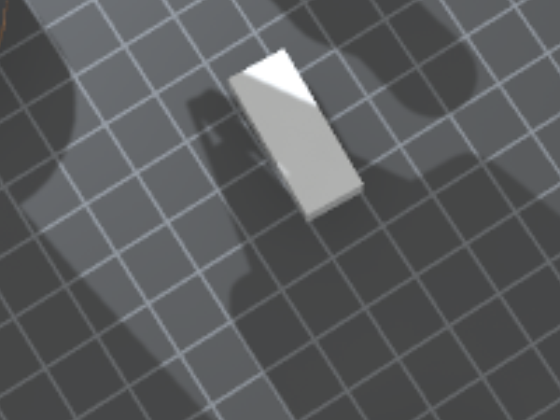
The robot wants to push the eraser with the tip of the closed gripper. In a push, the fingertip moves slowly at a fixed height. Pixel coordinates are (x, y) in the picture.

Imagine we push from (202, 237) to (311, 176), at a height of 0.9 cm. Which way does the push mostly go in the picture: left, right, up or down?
right

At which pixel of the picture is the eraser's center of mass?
(295, 135)

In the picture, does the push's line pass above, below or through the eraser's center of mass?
Below it

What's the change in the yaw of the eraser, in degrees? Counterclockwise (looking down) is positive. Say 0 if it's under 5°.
24
